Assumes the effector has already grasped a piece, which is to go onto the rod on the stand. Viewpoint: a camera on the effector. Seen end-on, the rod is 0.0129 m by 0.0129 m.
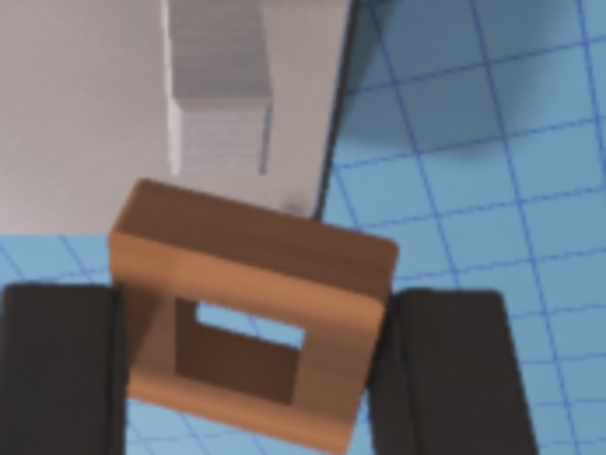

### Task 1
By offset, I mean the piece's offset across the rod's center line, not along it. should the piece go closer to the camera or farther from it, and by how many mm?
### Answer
closer to the camera, 1.8 mm
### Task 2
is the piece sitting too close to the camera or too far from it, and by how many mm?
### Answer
too far from the camera, 1.8 mm
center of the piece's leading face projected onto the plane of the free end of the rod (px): (241, 151)
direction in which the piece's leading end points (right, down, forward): [0.29, -0.78, 0.56]
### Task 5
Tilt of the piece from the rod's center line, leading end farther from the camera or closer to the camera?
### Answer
farther
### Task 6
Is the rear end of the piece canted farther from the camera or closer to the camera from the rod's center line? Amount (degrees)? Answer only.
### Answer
closer, 2°
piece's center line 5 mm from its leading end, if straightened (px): (261, 329)
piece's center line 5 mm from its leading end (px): (245, 328)
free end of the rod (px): (221, 143)
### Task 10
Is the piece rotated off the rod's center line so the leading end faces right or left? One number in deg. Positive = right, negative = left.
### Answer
21
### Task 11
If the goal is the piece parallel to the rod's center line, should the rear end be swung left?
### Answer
no
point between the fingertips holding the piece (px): (251, 331)
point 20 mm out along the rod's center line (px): (231, 255)
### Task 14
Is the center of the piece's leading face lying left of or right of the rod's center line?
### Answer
right
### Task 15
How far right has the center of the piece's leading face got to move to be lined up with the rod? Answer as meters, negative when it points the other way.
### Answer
-0.0026
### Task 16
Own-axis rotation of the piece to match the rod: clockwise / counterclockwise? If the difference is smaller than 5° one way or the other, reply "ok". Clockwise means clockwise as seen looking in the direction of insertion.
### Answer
ok
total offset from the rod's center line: 0.0031 m
